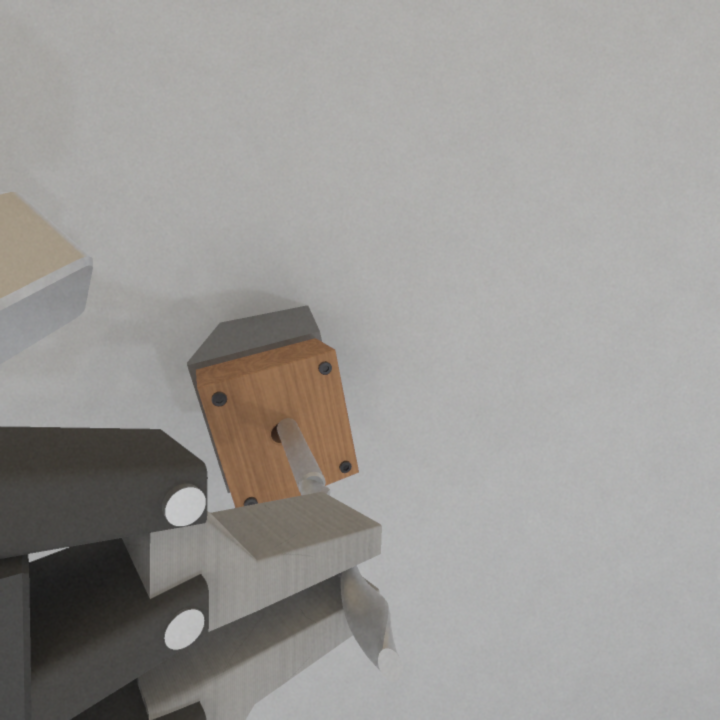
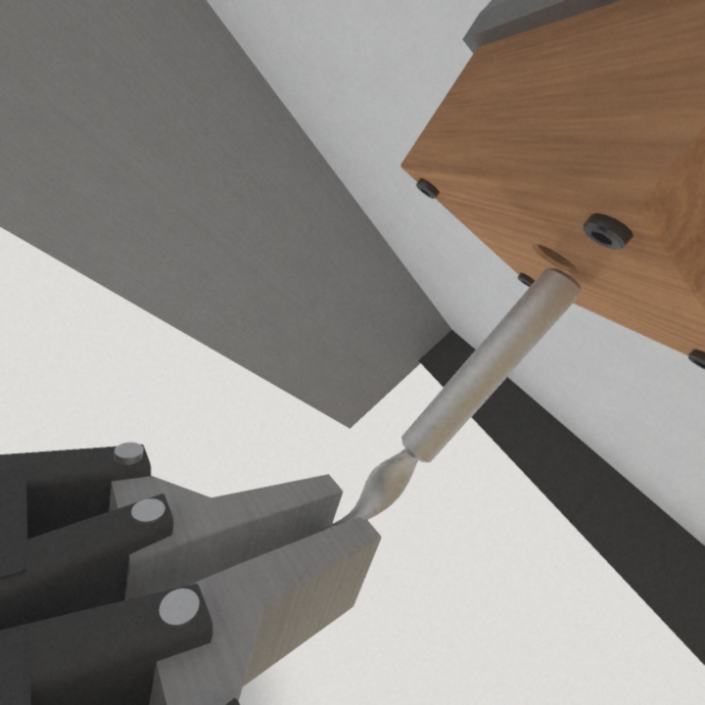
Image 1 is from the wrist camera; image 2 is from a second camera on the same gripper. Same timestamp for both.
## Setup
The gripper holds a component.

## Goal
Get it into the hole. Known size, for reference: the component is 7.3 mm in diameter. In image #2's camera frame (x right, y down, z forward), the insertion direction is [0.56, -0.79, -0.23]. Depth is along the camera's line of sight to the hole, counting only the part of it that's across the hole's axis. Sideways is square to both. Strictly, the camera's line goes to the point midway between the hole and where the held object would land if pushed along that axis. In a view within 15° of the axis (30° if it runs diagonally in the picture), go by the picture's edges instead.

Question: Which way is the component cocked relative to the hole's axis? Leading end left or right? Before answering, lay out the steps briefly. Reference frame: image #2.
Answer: Leading end at (565, 278)
50 mm back along its center line: (386, 482)
If it were straight, that would be at (395, 483)
The difference has a component of 7.5 px left
At about 5.18 px/mm, that's 7.5 / 5.18 = 1.4 mm
Its tail end leans asin(1.4 / 50) = 2° that way, so its leading end points right
Answer: Right

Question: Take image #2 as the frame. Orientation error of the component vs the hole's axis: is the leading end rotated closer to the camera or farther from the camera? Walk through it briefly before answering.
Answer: If it were straight, the component would be seen about 78° from end-on
It's seen about 75° from end-on
Its tail end leans 78 - 75 = 3° closer to the camera, so its leading end points farther from the camera
Answer: Farther
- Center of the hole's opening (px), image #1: (281, 433)
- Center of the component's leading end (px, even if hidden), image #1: (287, 426)
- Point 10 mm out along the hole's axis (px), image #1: (288, 445)
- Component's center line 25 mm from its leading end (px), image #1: (300, 458)
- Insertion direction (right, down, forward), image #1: [-0.39, -0.22, 0.89]
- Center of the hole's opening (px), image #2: (554, 258)
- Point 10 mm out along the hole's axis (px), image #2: (516, 305)
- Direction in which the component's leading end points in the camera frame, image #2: [0.61, -0.77, -0.19]
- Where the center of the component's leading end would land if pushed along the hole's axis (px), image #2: (572, 269)
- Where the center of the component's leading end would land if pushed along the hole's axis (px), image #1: (285, 425)

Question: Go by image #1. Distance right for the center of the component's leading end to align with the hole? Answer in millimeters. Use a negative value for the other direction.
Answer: -2.8

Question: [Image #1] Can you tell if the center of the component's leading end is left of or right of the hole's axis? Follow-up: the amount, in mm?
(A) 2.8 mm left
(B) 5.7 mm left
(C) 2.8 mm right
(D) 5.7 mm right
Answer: C
